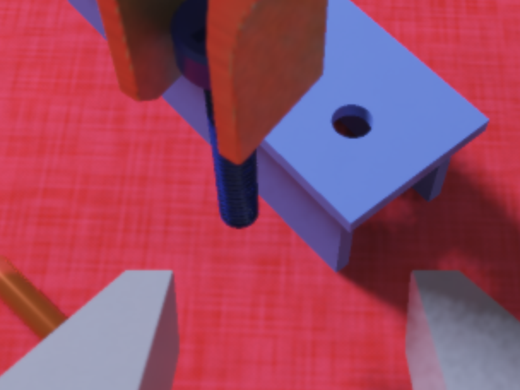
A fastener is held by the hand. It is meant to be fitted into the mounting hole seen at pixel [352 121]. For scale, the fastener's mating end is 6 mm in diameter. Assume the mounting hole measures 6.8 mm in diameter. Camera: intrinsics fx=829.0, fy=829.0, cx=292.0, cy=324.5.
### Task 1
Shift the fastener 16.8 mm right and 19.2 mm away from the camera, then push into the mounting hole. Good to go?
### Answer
Yes. It's already straight, so go ahead.

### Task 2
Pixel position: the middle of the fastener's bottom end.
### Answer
[239, 212]

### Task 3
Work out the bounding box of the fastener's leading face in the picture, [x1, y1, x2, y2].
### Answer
[219, 196, 258, 229]

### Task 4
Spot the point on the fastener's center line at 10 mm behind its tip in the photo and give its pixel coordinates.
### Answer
[235, 173]

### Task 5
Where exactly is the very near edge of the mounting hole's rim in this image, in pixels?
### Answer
[352, 138]

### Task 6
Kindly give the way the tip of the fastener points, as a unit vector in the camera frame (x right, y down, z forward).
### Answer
[-0.01, 0.42, 0.91]

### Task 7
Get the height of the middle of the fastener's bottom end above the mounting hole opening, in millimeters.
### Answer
2.4

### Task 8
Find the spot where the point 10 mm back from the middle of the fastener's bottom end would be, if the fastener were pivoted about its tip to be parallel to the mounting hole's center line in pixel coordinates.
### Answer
[235, 173]

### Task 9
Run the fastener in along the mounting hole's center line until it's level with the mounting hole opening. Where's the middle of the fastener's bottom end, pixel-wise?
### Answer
[240, 221]

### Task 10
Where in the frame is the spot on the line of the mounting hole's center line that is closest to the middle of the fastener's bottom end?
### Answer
[353, 111]
